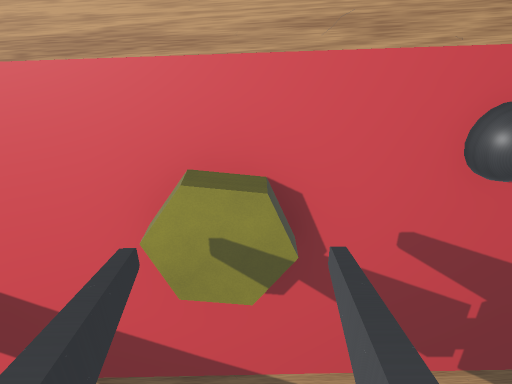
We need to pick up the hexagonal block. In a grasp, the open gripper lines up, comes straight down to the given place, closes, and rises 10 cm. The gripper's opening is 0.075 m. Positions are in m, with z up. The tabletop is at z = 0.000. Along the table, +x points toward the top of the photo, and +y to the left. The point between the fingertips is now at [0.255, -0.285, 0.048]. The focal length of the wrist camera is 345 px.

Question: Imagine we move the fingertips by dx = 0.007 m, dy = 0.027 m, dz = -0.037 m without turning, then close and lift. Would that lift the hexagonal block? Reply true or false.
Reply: false

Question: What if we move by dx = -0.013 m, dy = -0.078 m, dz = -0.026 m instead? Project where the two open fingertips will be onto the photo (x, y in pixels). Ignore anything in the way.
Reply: [321, 244] and [479, 242]

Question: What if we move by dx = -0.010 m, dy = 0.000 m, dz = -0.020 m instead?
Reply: [154, 247] and [318, 246]
